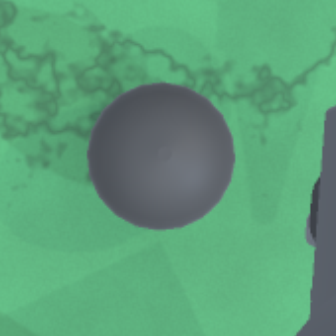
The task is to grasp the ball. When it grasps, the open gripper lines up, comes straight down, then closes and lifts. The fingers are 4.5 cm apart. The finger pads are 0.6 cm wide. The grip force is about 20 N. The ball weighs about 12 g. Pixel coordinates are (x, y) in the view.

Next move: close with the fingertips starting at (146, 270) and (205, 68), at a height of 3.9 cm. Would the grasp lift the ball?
No.
